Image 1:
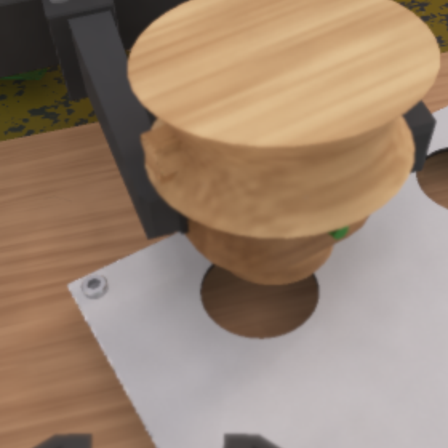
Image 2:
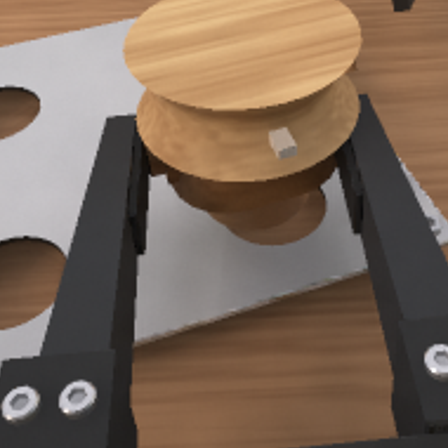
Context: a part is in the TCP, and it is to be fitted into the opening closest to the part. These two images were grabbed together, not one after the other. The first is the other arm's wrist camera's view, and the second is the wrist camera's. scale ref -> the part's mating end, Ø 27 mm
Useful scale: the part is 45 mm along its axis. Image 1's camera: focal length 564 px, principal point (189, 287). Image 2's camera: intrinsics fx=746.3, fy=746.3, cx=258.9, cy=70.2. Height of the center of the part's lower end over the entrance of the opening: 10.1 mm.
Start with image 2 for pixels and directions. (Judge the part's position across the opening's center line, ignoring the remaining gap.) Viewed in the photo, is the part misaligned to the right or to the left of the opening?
Left

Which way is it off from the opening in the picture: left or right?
Left

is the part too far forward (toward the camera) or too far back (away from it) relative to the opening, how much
too far forward, 4.9 mm

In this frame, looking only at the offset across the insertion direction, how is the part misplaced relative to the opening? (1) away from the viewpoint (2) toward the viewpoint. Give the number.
2
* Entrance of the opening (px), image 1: (259, 289)
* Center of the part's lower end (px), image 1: (271, 240)
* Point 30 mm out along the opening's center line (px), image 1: (259, 191)
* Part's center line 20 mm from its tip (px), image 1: (274, 170)
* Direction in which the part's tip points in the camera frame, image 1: [0.09, 0.62, 0.78]
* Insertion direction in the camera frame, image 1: [0.09, 0.62, 0.78]
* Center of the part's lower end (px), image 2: (254, 190)
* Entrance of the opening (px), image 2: (273, 204)
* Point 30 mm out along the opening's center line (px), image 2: (267, 113)
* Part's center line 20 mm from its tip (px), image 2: (249, 127)
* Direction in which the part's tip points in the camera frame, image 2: [0.05, 0.81, 0.58]
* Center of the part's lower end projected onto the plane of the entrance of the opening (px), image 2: (256, 219)
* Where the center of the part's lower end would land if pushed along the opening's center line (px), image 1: (270, 269)
